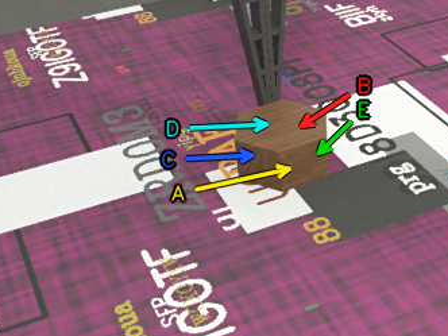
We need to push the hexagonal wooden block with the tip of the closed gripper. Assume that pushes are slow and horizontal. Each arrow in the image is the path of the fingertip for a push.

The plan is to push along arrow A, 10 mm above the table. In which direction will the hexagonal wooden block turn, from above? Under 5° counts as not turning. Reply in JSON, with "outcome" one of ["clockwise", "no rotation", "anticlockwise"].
{"outcome": "anticlockwise"}
